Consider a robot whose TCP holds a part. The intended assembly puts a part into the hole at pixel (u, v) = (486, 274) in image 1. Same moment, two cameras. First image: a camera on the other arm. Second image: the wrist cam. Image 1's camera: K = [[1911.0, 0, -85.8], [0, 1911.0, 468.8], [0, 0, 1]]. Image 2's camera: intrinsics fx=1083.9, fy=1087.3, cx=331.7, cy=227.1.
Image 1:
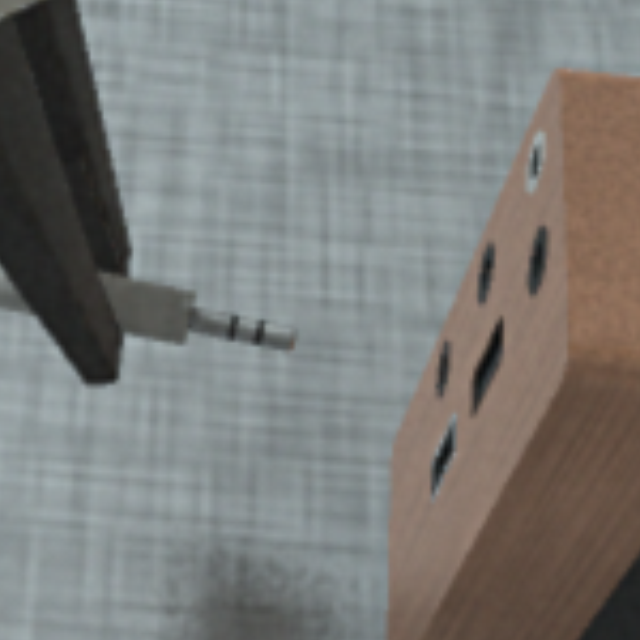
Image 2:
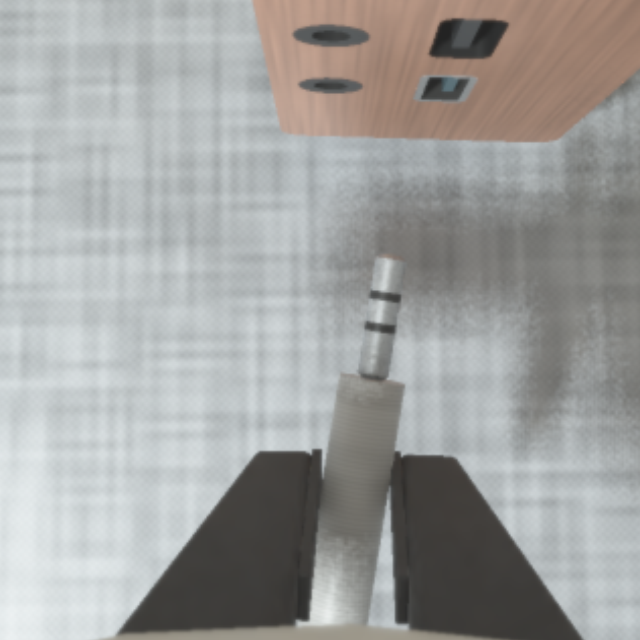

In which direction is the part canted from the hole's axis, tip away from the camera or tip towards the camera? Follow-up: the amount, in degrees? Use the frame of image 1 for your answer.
towards, 6 degrees
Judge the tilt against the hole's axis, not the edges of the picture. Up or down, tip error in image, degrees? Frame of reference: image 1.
Down 5°
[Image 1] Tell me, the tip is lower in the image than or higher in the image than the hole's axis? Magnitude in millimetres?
lower, 11.3 mm
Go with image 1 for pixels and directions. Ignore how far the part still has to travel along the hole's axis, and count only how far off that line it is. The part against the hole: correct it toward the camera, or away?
toward the camera
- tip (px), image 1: (295, 340)
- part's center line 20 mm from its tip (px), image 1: (145, 309)
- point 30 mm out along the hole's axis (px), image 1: (251, 246)
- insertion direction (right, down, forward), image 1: [0.99, 0.12, -0.07]
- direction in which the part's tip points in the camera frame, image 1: [0.96, 0.21, -0.17]
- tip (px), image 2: (391, 255)
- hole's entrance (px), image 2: (331, 35)
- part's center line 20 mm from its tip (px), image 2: (363, 432)
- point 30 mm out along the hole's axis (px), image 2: (322, 318)
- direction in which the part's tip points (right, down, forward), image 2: [0.16, -0.99, 0.06]
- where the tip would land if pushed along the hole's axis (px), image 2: (396, 59)
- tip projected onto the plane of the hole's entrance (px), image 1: (468, 360)
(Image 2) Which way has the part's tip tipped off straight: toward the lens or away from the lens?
Toward the lens, by 2°.
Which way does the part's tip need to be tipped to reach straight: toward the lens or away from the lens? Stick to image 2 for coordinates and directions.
Away from the lens, by 2°.
